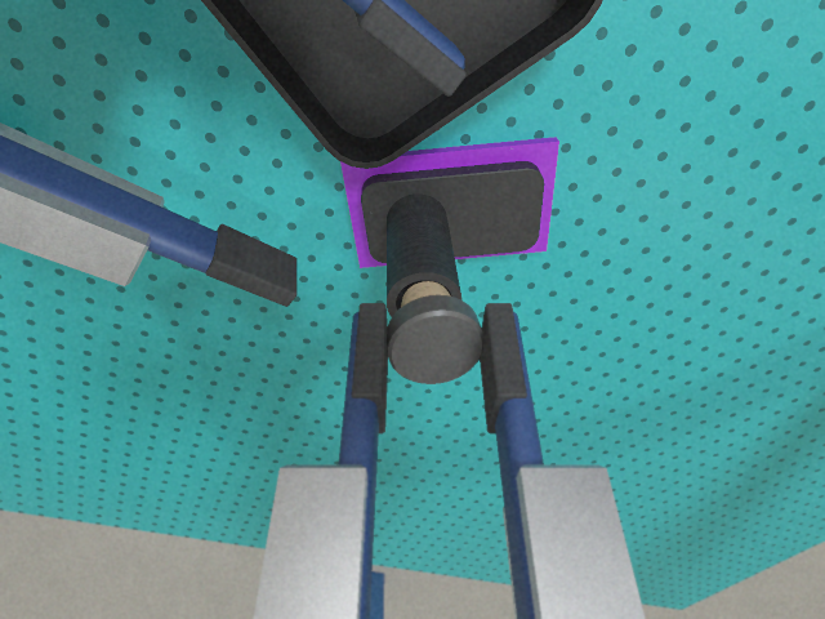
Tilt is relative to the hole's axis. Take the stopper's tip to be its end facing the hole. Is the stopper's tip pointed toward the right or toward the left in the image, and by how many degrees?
Toward the left, 4°
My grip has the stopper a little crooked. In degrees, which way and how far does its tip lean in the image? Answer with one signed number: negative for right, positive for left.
4°
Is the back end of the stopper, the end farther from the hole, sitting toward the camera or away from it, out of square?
Toward the camera
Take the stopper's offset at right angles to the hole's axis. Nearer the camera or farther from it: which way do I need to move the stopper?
Farther from it.
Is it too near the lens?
Yes
